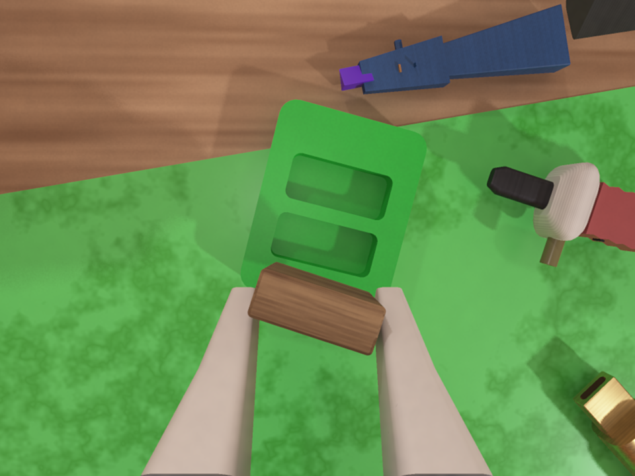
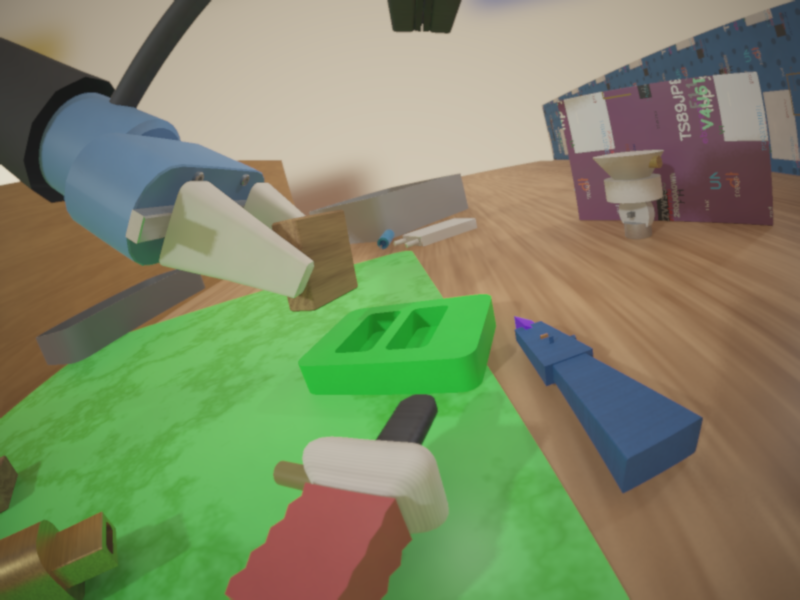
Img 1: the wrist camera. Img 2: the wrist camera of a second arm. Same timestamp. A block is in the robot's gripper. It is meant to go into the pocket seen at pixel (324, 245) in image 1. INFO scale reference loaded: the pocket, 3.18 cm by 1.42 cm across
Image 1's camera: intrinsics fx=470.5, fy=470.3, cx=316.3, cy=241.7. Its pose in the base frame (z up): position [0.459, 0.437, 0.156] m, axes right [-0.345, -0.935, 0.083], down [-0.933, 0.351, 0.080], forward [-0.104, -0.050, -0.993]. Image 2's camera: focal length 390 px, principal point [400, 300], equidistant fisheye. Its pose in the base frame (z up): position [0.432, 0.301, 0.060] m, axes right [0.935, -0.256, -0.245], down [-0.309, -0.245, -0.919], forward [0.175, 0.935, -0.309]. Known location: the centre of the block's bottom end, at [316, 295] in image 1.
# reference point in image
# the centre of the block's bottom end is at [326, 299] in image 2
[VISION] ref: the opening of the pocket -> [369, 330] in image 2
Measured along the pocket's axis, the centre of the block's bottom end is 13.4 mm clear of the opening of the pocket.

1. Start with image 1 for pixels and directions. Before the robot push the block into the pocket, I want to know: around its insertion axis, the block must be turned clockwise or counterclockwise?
Counterclockwise

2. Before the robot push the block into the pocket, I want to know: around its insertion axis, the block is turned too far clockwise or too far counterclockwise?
Too far clockwise

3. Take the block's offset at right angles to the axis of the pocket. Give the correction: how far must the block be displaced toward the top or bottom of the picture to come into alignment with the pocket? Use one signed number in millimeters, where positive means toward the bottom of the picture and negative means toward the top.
-13.2 mm

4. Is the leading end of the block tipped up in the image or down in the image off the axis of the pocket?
Down

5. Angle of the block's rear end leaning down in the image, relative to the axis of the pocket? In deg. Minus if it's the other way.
-4

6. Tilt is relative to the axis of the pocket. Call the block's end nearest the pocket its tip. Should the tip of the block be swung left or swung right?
It should be swung left.

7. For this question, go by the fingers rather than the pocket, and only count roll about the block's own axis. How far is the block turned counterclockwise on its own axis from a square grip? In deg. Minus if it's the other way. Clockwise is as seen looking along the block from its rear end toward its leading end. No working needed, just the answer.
-18

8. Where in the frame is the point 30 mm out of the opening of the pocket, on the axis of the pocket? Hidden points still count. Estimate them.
[336, 255]

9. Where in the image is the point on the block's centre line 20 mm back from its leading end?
[316, 305]

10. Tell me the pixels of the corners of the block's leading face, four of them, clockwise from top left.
[276, 264], [368, 294], [357, 327], [265, 297]

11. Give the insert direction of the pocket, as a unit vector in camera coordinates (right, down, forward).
[-0.08, -0.08, 0.99]

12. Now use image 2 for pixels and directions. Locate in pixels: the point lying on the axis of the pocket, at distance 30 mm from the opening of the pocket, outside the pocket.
[345, 248]

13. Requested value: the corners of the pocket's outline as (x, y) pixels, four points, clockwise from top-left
[369, 313], [402, 310], [370, 351], [332, 353]

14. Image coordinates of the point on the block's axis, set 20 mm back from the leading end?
[314, 244]

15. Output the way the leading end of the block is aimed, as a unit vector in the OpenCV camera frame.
[0.17, 0.96, 0.24]

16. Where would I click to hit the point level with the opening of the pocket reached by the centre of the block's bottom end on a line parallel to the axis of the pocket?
[337, 333]

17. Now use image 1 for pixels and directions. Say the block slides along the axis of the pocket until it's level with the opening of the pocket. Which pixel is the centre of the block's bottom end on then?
[313, 287]

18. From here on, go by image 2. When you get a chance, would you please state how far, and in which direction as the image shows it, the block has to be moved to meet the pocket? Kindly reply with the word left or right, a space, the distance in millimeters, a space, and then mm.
right 11.4 mm

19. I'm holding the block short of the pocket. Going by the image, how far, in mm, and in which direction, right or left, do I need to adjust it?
11.4 mm, right

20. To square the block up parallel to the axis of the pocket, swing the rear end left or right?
Left

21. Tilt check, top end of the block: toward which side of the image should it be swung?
Left
